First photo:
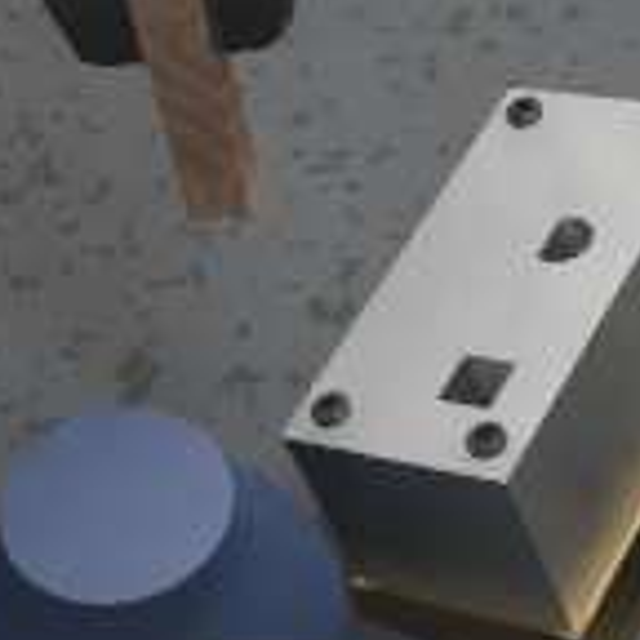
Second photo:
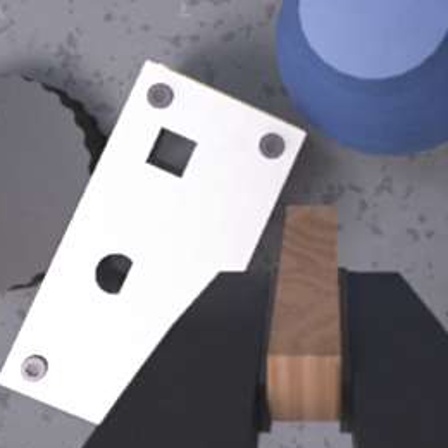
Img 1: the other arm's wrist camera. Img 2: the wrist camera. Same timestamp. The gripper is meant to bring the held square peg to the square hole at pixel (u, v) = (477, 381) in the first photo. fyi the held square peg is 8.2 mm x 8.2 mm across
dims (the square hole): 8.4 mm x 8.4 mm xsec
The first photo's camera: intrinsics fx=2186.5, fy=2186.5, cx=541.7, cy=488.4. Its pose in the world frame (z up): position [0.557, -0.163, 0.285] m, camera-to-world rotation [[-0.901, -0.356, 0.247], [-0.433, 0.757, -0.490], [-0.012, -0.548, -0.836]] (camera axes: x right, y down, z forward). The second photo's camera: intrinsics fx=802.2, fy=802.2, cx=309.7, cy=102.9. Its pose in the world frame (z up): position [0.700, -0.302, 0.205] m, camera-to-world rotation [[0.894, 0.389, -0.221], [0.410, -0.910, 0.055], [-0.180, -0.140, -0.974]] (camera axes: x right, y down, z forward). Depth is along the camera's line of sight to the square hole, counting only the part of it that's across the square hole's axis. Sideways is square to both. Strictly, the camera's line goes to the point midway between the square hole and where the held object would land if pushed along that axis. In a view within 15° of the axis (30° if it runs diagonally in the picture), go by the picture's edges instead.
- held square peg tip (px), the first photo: (227, 205)
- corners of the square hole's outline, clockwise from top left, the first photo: (464, 354), (517, 363), (489, 409), (436, 399)
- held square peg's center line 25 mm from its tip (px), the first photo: (180, 29)
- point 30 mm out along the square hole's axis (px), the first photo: (403, 220)
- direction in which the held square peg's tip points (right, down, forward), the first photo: [0.16, 0.80, 0.58]
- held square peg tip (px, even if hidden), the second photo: (311, 227)
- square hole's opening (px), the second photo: (171, 152)
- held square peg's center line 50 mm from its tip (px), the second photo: (304, 389)
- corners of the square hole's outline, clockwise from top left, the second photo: (161, 125), (198, 142), (181, 179), (143, 162)
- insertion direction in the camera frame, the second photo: [-0.10, 0.02, 1.00]
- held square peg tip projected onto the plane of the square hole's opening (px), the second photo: (298, 208)
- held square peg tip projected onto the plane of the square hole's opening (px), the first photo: (304, 350)
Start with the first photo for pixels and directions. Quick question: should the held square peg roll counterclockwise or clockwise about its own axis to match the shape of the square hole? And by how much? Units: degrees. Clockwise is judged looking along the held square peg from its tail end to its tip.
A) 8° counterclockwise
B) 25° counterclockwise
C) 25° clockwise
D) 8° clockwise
C
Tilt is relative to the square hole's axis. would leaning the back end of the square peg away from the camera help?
no
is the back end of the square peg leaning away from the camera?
yes
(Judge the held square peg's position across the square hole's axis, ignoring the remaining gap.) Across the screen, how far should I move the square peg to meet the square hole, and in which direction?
19.3 mm to the right
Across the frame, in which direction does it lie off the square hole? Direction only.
left
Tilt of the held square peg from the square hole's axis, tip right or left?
left
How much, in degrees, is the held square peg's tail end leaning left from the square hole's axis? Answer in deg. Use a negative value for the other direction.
-11
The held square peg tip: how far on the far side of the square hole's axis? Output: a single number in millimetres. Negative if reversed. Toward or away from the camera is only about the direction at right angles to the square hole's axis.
21.3
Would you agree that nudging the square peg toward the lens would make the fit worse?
No
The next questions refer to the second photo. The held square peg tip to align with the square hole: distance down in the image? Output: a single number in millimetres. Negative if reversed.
-11.8
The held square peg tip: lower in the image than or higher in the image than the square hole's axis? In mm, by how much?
lower, 11.8 mm
